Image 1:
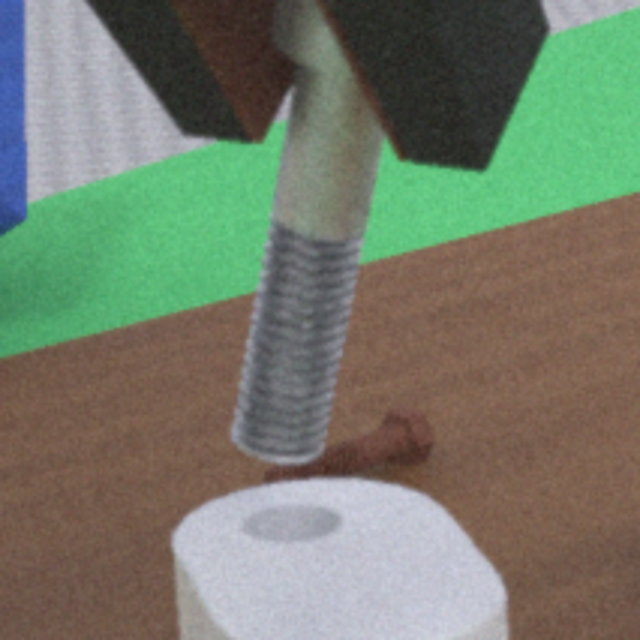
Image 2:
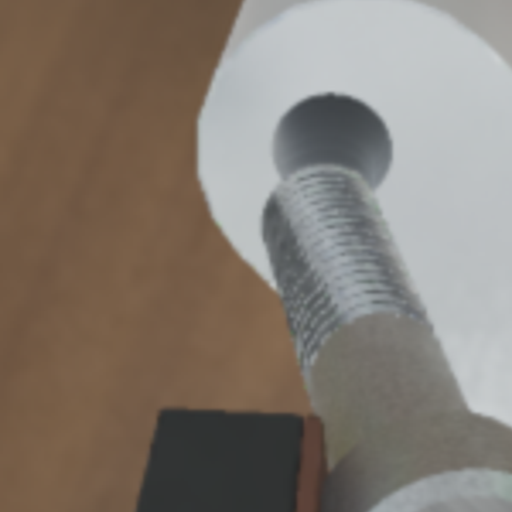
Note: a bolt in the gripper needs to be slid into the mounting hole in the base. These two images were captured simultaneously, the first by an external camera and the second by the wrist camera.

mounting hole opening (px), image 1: (292, 523)
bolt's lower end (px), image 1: (276, 443)
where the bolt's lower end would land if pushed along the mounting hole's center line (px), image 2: (329, 168)
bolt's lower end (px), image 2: (319, 218)
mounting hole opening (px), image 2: (332, 150)

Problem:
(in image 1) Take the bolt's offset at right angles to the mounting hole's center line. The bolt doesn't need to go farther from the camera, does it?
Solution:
Yes, it does.
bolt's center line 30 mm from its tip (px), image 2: (411, 467)
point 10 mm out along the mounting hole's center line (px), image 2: (319, 213)
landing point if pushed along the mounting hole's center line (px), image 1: (282, 528)
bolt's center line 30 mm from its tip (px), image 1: (338, 114)
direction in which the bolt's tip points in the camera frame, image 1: [-0.26, 0.88, 0.40]
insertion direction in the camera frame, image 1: [-0.02, 0.93, 0.36]
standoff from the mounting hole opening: 8 mm

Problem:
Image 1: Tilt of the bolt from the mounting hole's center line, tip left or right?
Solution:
left

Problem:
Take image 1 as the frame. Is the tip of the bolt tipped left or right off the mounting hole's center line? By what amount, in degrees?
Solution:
left, 12.4°

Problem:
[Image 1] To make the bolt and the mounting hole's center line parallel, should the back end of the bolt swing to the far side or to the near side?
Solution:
far side
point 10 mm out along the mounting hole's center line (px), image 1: (285, 414)

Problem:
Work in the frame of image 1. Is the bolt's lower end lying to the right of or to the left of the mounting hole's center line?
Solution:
left

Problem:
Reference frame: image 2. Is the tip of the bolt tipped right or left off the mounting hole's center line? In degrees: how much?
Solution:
left, 13.6°

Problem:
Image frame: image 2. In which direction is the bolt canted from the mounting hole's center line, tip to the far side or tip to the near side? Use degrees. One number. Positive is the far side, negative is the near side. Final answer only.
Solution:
+3.5

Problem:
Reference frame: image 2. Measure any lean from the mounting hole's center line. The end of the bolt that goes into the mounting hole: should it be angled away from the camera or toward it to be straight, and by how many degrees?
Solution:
Toward the camera, 3.5°
